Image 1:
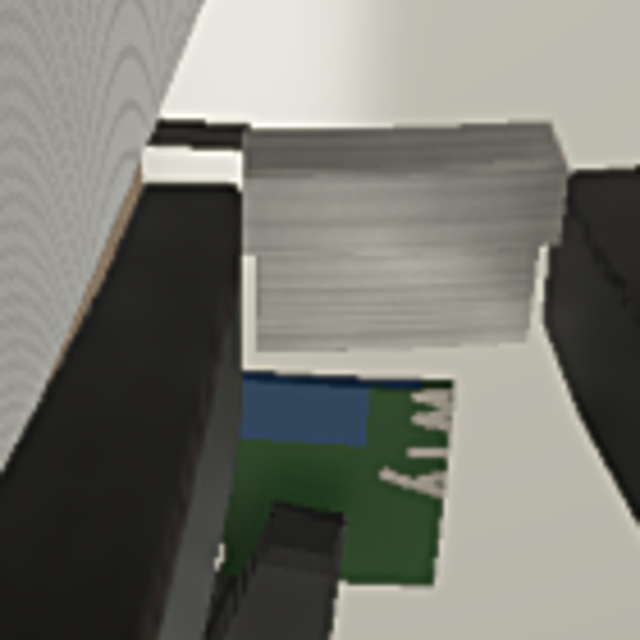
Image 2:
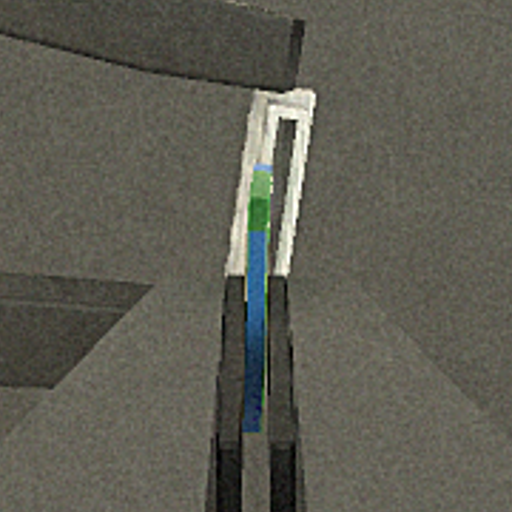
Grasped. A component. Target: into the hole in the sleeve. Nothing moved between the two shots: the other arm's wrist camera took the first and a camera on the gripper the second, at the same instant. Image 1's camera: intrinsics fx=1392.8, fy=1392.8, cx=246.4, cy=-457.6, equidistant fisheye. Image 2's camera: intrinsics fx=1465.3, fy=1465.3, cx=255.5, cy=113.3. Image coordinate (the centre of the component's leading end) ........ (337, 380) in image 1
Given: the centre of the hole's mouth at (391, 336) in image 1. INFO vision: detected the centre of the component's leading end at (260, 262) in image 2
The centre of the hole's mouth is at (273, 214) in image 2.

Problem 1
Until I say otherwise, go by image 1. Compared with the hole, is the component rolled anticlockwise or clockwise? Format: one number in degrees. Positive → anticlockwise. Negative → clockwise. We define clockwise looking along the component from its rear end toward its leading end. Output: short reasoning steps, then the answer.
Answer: Across its leading end, its midline runs from (219, 372) to (455, 384)
Matched to the hole, that would run from (218, 381) to (454, 375)
So it's rolled about 7° anticlockwise
=> 7
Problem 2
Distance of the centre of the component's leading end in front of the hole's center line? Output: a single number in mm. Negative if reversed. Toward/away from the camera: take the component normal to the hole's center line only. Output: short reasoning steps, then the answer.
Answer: Leading end at (337, 380), hole at (391, 336)
Gap along the axis ≈ 5.2 mm
Pushed straight in, it lands at (339, 344)
Its miss has a component of 10.2 px toward the viewer
Scale that way ≈ 6.29 px/mm
Offset = 10.2 / 6.29 = 1.6 mm
=> 1.6
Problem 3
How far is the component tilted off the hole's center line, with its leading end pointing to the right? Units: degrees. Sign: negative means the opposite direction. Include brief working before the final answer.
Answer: Leading end at (337, 380)
20 mm back along its center line: (331, 509)
If it were straight, that would be at (331, 503)
The difference has a component of 0.9 px to the right
At about 9.2 px/mm, that's 0.9 / 9.2 = 0.1 mm
Its rear end leans asin(0.1 / 20) = 0° that way
=> 0
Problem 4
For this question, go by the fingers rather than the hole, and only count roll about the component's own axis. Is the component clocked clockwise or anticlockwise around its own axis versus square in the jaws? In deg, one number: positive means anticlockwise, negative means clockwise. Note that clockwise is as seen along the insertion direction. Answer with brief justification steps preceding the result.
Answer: Across its leading end, its midline runs from (219, 372) to (455, 384)
Square in the fingers, that would run from (220, 370) to (455, 386)
So it's rolled about 2° clockwise
=> -2
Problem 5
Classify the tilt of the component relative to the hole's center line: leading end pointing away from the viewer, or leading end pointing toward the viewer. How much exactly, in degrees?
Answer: Away, 3°
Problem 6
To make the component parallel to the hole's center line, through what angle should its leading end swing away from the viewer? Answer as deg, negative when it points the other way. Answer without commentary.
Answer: -3
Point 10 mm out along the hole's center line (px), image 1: (386, 403)
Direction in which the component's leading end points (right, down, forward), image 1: [0.00, -0.99, -0.10]
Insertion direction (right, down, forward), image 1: [0.00, -0.99, -0.15]
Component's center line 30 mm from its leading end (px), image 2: (255, 311)
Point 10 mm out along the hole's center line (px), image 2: (277, 226)
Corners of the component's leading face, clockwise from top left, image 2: (254, 163), (271, 164), (265, 359), (248, 359)
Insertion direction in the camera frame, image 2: [-0.03, -0.07, 1.00]
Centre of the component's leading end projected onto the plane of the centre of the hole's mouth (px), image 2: (258, 255)
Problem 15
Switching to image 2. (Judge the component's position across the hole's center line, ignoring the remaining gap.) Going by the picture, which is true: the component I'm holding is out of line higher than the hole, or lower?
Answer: lower
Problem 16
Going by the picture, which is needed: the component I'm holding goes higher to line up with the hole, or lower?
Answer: higher
